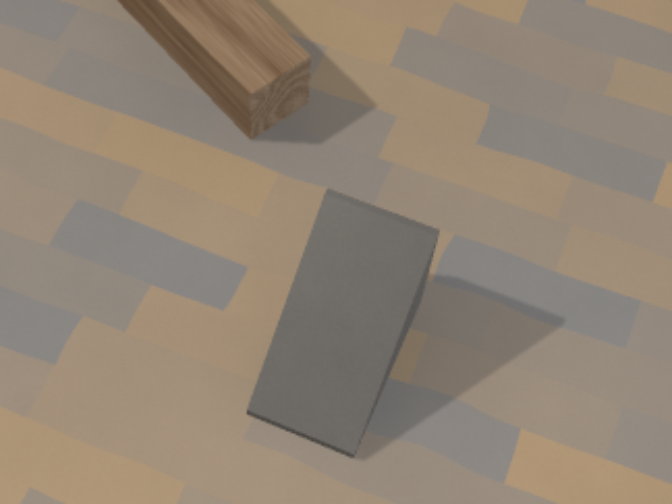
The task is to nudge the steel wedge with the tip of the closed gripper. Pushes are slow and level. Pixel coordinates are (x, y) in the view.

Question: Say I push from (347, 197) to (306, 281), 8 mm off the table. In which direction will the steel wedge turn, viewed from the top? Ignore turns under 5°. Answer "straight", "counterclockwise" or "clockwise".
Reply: counterclockwise
